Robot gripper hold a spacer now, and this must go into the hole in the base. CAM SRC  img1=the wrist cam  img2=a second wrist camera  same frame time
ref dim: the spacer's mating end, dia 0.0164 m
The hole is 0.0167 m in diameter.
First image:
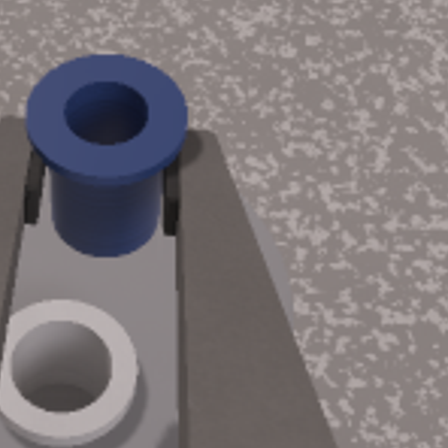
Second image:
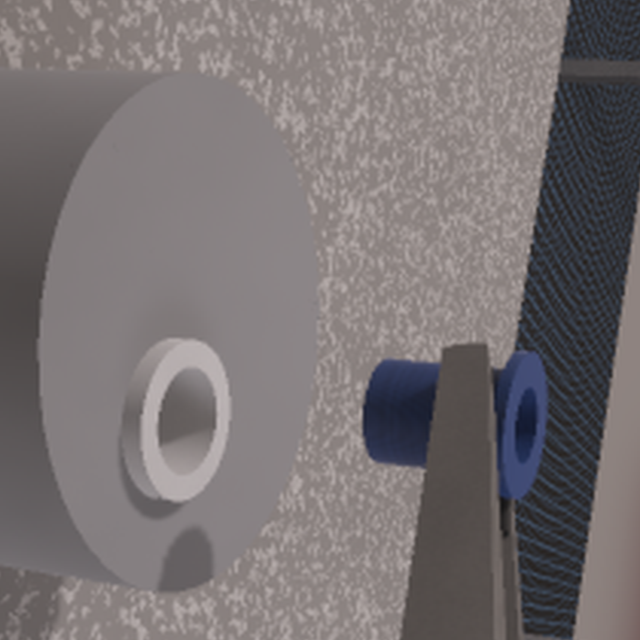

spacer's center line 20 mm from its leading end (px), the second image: [507, 423]
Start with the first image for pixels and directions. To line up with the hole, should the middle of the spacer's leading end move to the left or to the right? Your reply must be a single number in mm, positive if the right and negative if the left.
-6
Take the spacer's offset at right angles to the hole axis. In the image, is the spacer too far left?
No
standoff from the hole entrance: 27 mm
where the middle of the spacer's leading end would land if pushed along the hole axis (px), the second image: [229, 393]
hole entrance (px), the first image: [61, 365]
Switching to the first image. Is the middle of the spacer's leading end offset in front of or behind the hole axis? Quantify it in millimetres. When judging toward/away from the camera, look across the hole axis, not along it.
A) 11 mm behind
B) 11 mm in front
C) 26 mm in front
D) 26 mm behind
A
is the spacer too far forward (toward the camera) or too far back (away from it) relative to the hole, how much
too far back, 11 mm
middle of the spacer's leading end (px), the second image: [384, 410]
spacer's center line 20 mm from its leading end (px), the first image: [106, 126]
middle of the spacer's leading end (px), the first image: [105, 212]
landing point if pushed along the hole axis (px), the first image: [99, 308]
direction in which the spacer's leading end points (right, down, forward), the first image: [0.02, 0.67, 0.74]
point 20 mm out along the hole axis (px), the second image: [308, 436]
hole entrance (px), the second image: [188, 421]
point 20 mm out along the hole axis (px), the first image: [62, 298]
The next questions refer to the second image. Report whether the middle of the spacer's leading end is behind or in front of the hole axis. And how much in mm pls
behind, 11 mm
